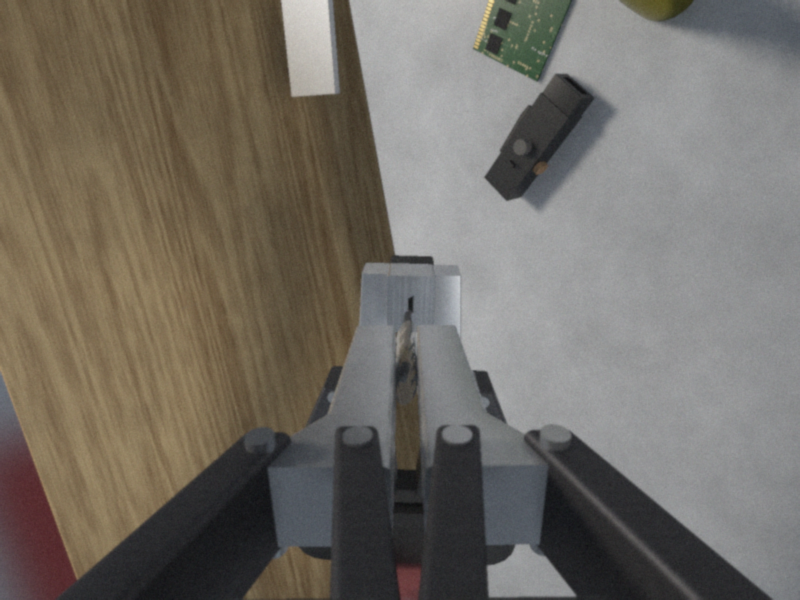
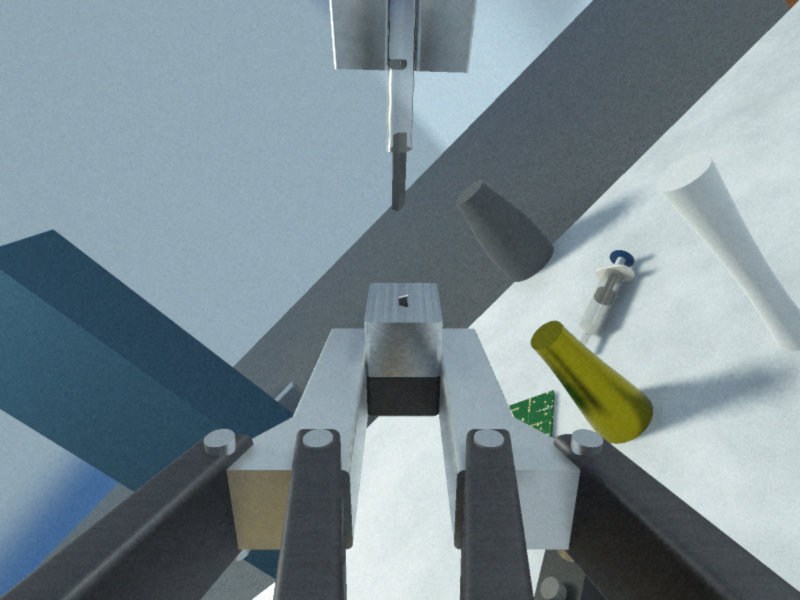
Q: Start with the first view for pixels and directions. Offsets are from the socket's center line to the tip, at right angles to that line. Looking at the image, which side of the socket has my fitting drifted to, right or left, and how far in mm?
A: Left, 1.2 mm

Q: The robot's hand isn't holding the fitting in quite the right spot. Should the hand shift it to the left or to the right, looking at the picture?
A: It should shift it to the right.

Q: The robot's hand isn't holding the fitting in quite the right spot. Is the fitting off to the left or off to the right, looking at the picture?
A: It's off to the left.

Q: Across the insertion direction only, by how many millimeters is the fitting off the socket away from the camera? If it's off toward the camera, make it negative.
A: -3.8 mm

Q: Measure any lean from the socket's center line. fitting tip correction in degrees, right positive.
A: 2

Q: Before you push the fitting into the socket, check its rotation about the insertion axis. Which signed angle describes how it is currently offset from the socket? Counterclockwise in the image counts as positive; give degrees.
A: -13°
